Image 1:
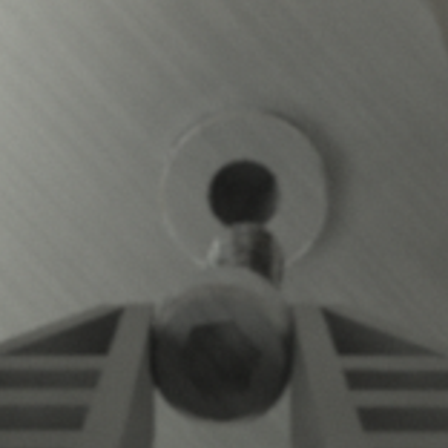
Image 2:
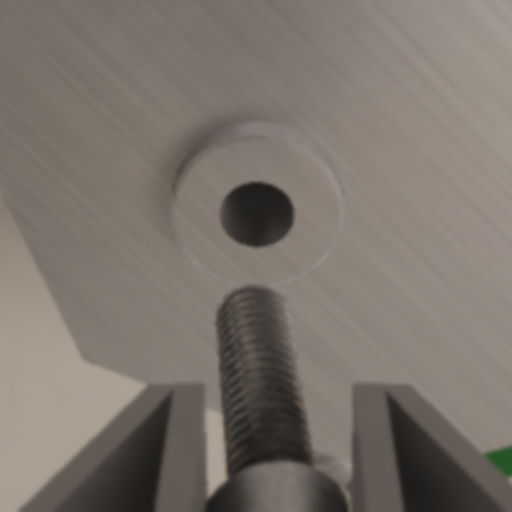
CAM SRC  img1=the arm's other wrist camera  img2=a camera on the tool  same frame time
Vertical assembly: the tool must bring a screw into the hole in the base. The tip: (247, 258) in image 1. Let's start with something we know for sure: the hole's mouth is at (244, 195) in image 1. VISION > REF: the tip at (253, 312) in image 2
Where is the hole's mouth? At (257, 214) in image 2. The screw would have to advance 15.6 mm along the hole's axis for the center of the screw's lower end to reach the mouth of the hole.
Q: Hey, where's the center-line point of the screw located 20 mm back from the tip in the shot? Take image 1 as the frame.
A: (225, 336)
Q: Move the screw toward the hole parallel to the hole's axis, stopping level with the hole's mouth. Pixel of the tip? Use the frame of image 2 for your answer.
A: (256, 207)
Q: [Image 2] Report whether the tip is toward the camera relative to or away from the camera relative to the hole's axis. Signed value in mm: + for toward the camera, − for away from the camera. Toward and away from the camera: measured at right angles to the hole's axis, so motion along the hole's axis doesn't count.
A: 0.8
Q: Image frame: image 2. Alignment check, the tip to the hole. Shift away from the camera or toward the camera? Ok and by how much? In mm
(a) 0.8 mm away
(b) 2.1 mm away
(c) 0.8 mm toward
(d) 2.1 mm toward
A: a
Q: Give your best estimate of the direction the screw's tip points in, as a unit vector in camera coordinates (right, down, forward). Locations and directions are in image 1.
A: [0.10, -0.08, 0.99]
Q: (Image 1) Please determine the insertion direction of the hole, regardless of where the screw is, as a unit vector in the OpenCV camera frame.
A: [0.01, -0.14, 0.99]
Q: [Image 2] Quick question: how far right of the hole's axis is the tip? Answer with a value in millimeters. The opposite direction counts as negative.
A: 0.0
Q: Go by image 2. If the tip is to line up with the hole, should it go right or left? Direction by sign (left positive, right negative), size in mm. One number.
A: 0.0
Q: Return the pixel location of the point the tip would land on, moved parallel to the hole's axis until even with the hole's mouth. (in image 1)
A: (244, 203)
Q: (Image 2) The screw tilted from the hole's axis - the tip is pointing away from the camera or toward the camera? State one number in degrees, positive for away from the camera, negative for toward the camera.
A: -3.4
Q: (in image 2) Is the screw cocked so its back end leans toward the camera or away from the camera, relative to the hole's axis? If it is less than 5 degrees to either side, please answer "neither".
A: neither
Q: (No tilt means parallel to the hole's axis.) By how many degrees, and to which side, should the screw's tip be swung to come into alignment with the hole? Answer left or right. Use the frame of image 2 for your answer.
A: 5.3 degrees, right
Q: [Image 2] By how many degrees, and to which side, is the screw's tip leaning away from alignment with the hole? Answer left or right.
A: 5.3 degrees, left
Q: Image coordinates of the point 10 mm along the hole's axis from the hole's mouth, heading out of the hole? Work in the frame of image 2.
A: (255, 279)
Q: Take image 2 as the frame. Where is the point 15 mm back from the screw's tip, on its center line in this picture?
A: (269, 461)
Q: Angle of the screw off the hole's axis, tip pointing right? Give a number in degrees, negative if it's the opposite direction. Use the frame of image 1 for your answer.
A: 5.0
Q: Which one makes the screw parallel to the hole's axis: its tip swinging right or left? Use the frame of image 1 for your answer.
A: left
